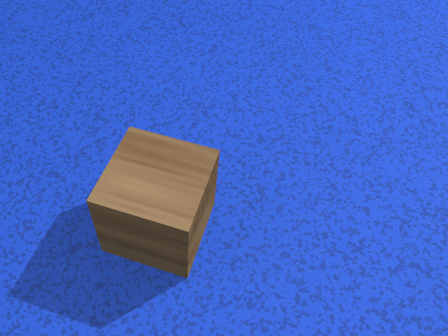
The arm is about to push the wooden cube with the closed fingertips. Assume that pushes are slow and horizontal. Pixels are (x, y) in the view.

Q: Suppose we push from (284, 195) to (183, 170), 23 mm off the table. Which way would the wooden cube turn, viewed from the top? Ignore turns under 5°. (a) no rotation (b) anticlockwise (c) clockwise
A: b
